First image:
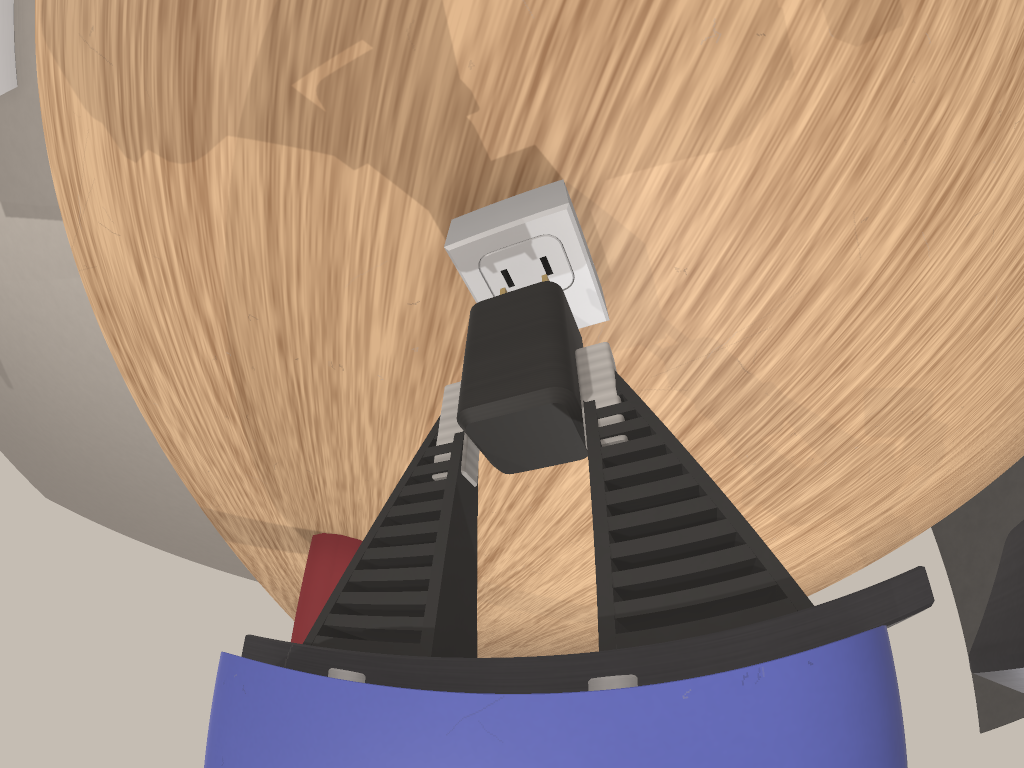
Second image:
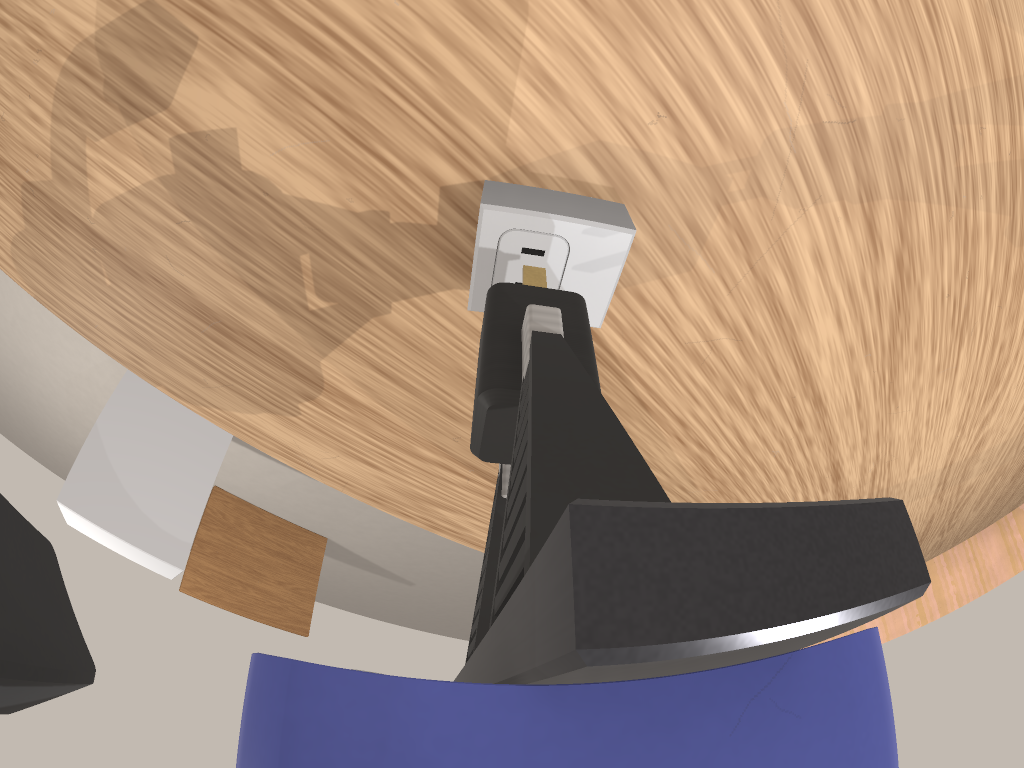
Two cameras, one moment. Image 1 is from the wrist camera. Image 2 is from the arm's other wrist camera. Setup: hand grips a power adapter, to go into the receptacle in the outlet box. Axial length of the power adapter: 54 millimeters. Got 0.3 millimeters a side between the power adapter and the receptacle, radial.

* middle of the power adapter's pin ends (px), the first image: (527, 288)
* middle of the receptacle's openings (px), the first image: (527, 272)
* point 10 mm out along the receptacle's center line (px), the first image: (527, 291)
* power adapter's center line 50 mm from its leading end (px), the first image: (529, 428)
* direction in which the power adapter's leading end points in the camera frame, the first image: [0.01, -0.74, 0.67]
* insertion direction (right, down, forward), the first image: [0.01, -0.74, 0.67]
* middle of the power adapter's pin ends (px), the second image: (529, 286)
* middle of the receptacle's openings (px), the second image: (529, 269)
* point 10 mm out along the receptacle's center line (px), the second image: (529, 288)
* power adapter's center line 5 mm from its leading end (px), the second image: (530, 296)
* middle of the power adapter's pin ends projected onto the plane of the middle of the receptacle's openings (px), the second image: (529, 269)
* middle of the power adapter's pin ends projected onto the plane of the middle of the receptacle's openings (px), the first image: (526, 272)

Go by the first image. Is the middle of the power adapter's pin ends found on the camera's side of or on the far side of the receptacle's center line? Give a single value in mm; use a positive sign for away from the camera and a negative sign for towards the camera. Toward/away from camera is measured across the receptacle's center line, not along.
0.1
